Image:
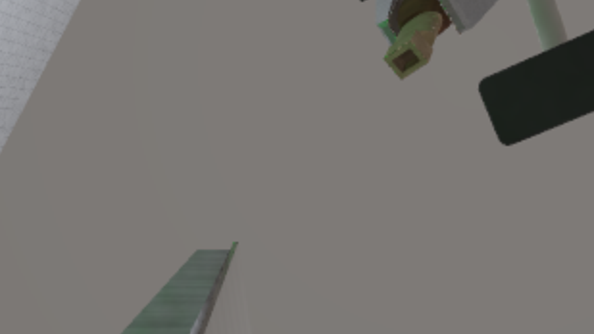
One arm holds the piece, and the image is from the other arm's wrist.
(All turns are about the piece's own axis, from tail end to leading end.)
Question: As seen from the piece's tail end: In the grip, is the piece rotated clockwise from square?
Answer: Yes

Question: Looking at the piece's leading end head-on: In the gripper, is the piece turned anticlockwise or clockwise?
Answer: Anticlockwise

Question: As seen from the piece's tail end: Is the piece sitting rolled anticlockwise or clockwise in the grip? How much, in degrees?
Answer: Clockwise, 8 deg
